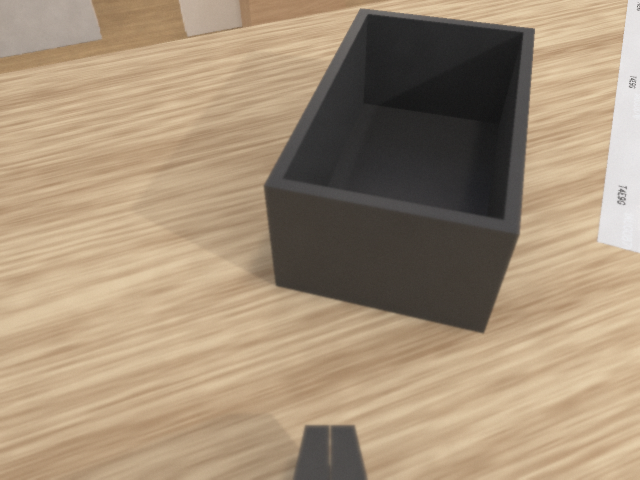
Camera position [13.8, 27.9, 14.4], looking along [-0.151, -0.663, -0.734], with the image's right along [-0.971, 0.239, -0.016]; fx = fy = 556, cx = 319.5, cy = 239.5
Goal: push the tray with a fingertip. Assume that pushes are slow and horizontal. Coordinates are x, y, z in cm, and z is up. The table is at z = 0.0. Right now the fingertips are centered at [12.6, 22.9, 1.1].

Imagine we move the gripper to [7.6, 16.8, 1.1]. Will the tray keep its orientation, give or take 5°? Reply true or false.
false
